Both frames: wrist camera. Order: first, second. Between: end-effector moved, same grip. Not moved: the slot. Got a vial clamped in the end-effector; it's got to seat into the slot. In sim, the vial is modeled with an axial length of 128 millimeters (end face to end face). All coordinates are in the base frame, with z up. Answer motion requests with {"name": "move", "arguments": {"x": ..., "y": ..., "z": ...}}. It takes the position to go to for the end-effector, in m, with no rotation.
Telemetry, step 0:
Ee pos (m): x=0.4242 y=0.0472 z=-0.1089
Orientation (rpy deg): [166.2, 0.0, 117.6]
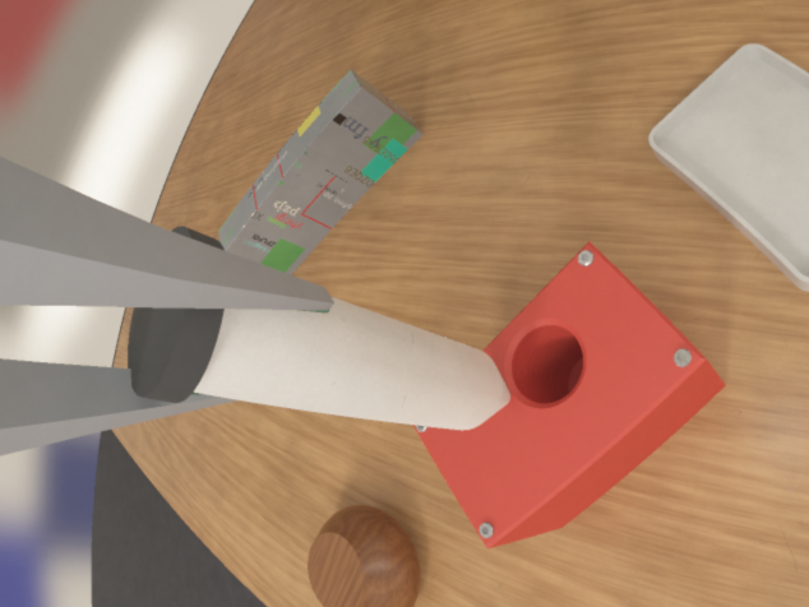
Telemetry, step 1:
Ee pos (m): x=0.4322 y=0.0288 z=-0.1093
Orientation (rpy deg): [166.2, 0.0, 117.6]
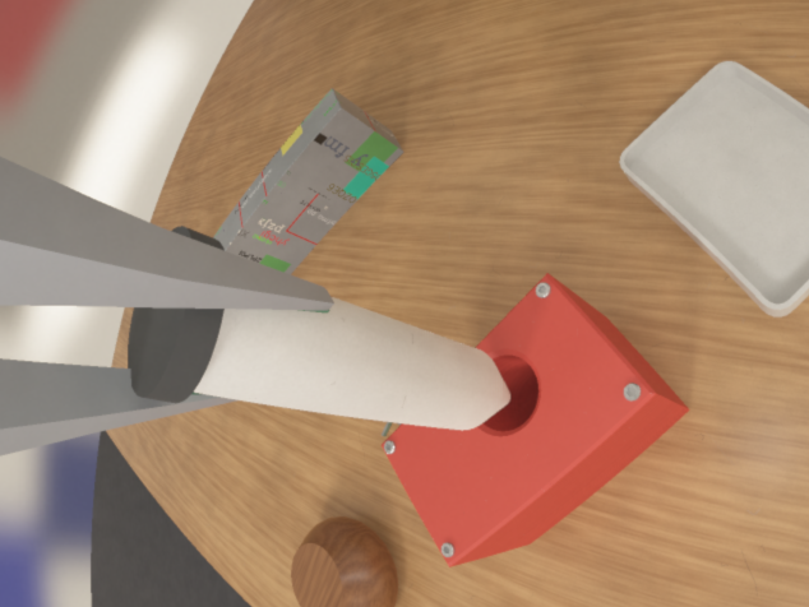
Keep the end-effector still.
{"name": "move", "arguments": {"x": 0.4322, "y": 0.0288, "z": -0.1093}}
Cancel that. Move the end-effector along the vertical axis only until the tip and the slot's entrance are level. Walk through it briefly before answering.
Now at x=0.4322 y=0.0288 z=-0.1093
Move by x=0.0000 y=0.0000 z=-0.0017
x: 0.4322 + 0.0000 = 0.4322
y: 0.0288 + 0.0000 = 0.0288
z: -0.1093 - 0.0017 = -0.1110
=> {"name": "move", "arguments": {"x": 0.4322, "y": 0.0288, "z": -0.1110}}
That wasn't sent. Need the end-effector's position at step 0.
x=0.4242 y=0.0472 z=-0.1089
